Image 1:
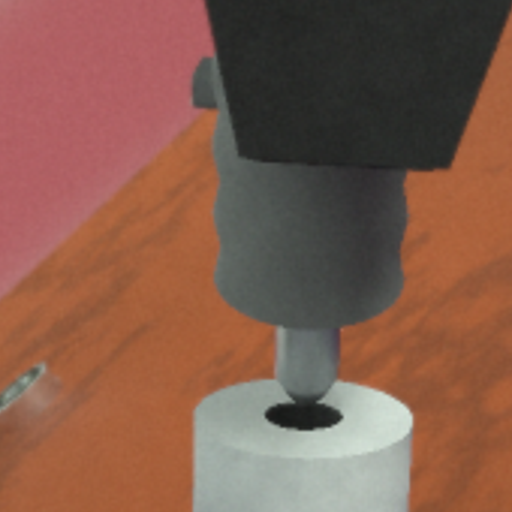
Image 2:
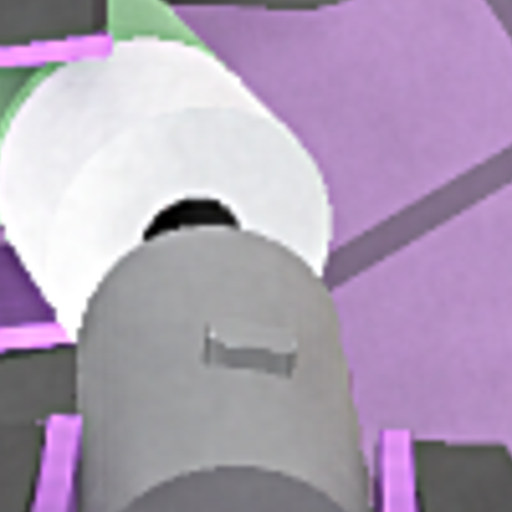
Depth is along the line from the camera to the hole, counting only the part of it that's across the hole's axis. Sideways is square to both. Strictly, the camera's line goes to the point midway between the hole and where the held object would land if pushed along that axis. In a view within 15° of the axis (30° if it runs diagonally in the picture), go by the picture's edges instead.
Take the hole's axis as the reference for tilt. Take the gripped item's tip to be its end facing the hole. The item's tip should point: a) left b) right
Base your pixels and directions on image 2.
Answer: a
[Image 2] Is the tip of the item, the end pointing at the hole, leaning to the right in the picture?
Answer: Yes
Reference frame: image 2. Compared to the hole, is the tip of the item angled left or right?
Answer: Right.
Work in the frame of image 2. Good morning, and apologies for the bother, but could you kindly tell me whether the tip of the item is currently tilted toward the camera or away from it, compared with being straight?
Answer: Away
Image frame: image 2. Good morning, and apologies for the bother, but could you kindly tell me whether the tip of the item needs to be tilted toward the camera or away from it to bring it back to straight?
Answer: Toward
